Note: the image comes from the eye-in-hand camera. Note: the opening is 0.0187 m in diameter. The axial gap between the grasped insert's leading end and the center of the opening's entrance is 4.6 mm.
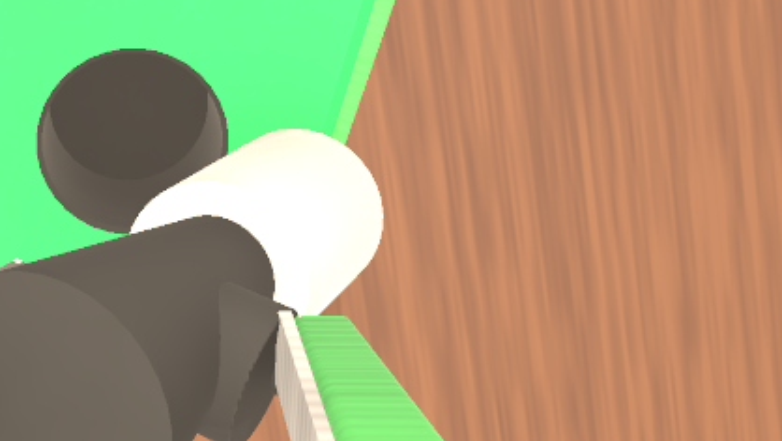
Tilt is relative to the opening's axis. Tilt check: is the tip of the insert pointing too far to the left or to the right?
right
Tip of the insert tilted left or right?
Right
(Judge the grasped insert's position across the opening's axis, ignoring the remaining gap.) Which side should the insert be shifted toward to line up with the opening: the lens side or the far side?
the lens side
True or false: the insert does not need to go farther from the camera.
True
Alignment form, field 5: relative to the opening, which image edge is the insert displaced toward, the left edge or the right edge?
Right edge
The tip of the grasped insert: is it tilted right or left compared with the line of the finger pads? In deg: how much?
right, 27.7 degrees
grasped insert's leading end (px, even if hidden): (300, 210)
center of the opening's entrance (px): (131, 143)
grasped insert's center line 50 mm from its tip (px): (52, 400)
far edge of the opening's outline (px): (158, 225)
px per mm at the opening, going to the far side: 9.4
